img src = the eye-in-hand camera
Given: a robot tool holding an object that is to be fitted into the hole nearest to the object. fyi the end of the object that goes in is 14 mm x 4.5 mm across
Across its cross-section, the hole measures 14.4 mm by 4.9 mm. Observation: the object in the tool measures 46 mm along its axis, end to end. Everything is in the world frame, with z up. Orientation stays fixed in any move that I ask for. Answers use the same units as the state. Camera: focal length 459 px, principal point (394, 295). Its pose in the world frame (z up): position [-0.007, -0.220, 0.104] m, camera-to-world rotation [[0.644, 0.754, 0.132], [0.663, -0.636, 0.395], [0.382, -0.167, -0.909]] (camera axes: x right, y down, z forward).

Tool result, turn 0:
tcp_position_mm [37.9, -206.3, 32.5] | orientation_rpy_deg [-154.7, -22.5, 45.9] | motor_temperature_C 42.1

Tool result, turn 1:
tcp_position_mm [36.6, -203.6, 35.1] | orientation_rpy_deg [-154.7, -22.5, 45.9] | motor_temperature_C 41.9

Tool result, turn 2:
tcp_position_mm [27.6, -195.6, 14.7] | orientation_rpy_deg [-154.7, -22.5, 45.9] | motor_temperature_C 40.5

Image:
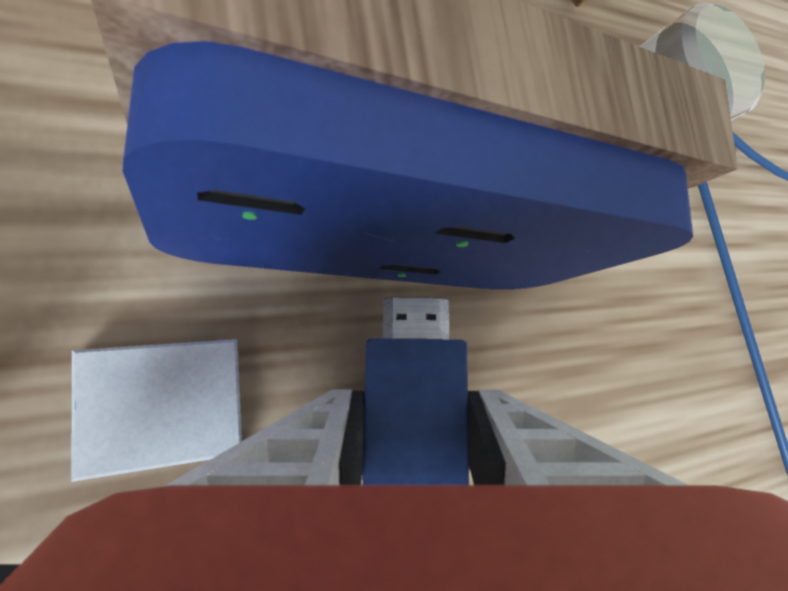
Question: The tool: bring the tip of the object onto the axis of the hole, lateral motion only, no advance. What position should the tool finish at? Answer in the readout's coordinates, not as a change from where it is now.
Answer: [27.5, -195.7, 12.8]

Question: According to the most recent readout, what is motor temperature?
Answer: 40.5 C

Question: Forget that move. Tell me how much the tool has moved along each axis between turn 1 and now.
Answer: [-9.0, 8.0, -20.4]
